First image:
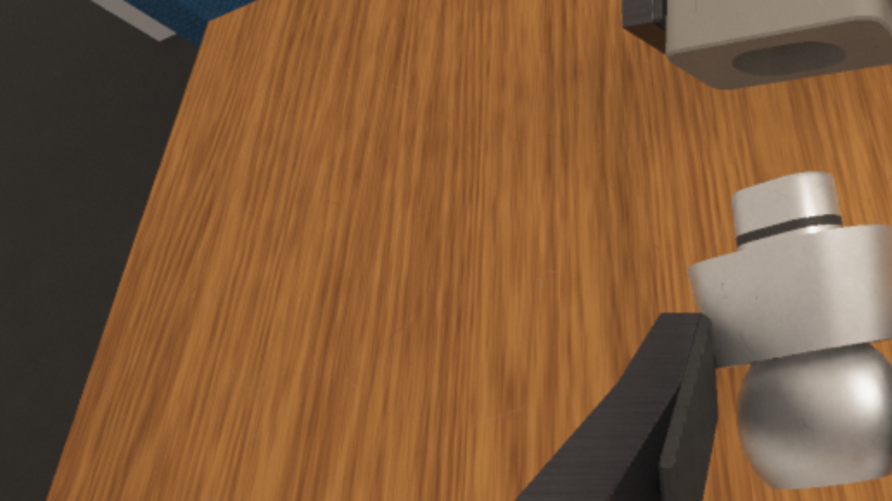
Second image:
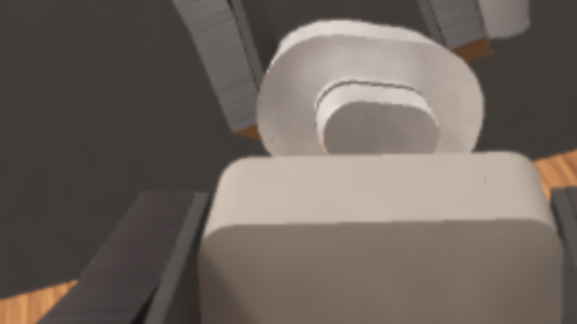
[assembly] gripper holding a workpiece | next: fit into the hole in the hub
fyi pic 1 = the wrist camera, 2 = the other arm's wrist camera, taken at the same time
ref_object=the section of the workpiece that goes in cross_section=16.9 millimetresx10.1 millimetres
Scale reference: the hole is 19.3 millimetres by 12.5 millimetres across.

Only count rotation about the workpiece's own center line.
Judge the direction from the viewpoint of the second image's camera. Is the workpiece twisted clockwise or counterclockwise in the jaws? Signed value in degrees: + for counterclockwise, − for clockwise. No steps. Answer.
-30.3
